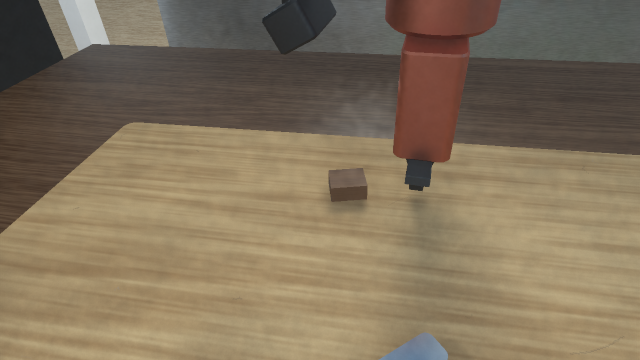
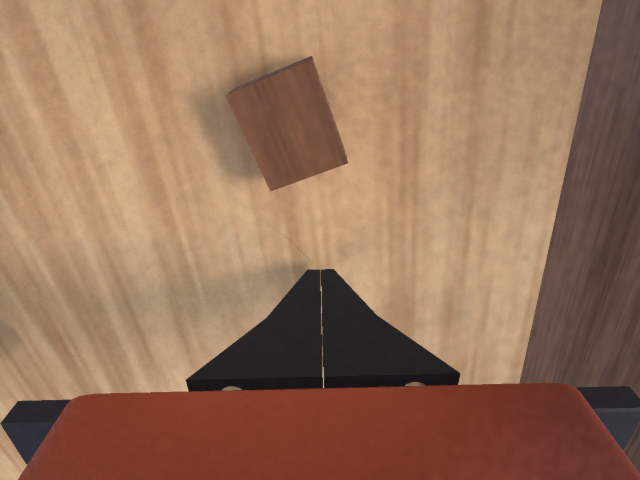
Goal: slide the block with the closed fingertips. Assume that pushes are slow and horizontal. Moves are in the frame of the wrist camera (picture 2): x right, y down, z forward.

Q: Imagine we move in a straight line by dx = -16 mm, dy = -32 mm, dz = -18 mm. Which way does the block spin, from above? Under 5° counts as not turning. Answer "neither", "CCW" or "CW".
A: CW
